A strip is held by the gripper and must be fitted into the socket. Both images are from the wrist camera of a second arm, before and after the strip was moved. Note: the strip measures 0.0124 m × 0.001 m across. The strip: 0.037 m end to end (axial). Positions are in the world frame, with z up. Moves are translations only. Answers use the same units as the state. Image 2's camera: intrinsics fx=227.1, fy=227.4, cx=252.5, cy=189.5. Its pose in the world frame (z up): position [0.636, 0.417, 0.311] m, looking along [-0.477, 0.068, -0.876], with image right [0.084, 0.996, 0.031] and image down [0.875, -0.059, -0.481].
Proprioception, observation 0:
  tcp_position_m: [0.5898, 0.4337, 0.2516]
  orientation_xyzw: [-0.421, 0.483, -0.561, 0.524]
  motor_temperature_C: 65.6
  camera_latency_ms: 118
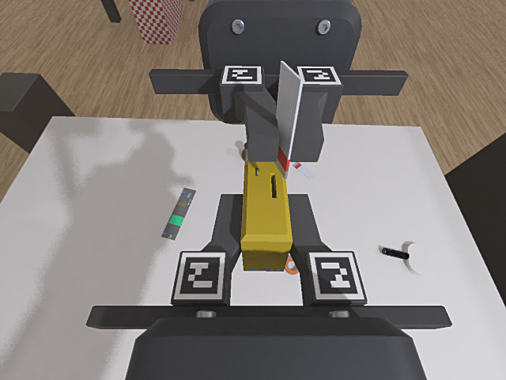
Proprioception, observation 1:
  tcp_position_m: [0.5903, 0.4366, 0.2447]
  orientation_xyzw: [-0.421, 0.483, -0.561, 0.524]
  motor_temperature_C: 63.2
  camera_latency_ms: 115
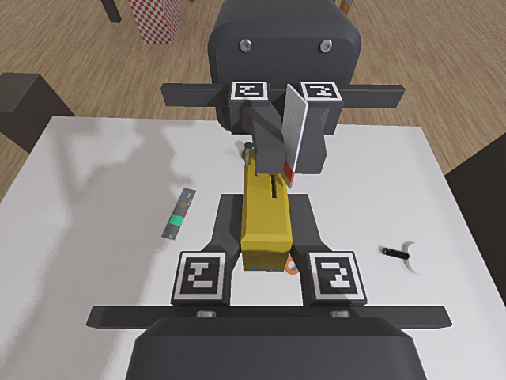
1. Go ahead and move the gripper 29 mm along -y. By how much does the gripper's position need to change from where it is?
[0.0000, -0.0290, 0.0000]
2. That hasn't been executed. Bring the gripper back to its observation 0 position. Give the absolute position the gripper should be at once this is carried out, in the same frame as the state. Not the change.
[0.5898, 0.4337, 0.2516]
